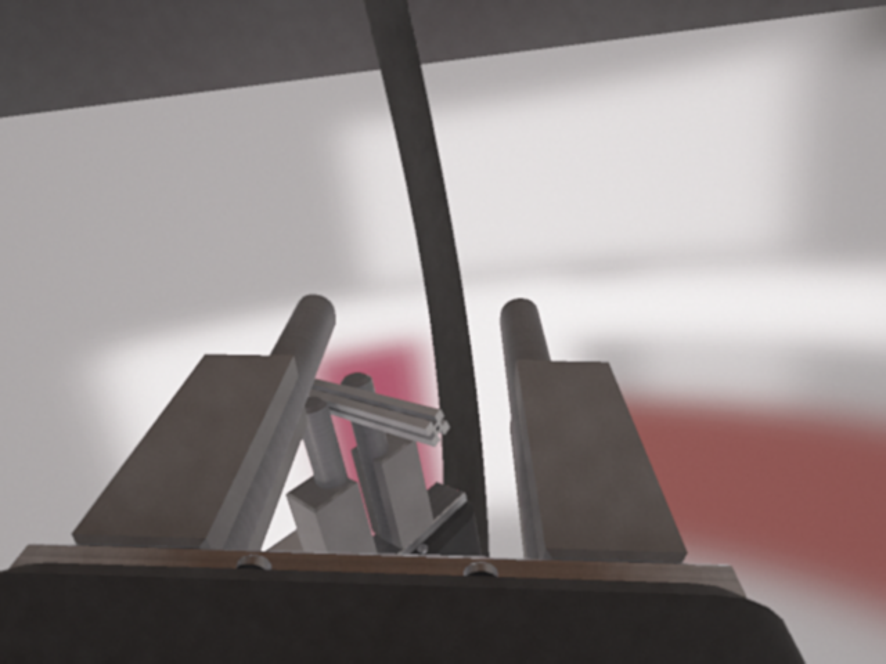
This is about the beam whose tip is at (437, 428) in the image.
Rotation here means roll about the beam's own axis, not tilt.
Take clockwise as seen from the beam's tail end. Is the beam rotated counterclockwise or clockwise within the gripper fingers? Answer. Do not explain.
clockwise
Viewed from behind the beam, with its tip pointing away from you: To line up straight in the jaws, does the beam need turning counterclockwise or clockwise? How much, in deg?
counterclockwise, 18 degrees
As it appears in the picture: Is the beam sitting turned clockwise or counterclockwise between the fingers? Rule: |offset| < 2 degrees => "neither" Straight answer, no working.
counterclockwise
